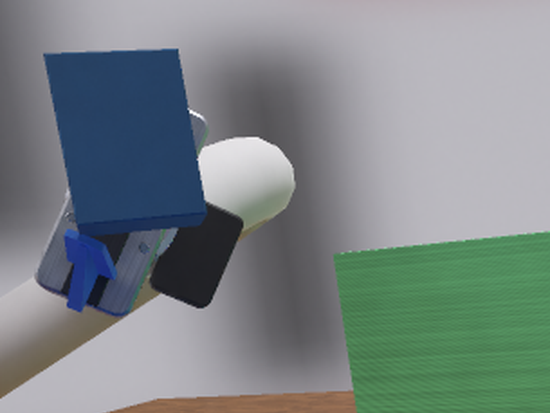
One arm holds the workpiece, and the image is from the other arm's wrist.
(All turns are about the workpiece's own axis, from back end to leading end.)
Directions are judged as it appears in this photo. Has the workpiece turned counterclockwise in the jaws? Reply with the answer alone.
yes

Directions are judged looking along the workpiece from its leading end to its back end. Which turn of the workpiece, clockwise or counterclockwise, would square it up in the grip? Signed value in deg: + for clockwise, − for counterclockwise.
31.7

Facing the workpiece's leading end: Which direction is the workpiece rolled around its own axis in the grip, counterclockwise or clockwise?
counterclockwise

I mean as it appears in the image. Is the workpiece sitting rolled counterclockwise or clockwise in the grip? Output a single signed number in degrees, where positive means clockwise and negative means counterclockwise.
-31.7
